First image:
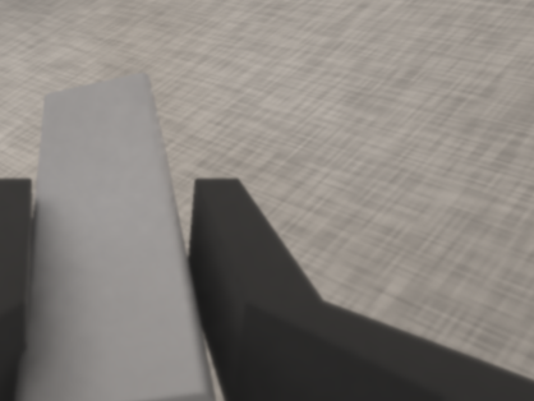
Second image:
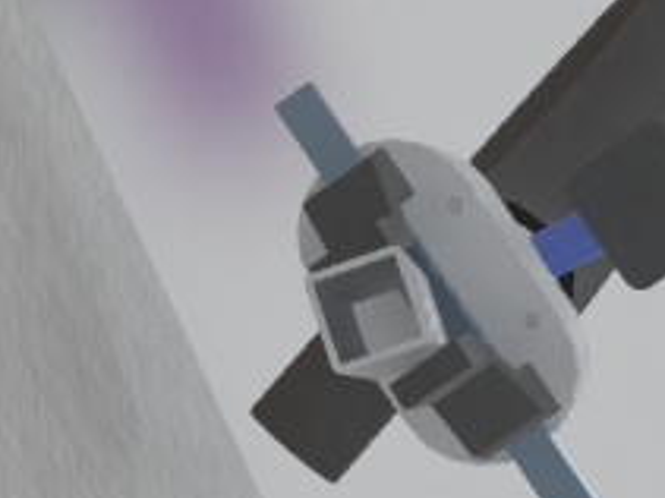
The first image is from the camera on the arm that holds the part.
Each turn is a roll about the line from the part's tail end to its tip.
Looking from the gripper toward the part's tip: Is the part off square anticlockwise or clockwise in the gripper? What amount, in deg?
Anticlockwise, 15 degrees
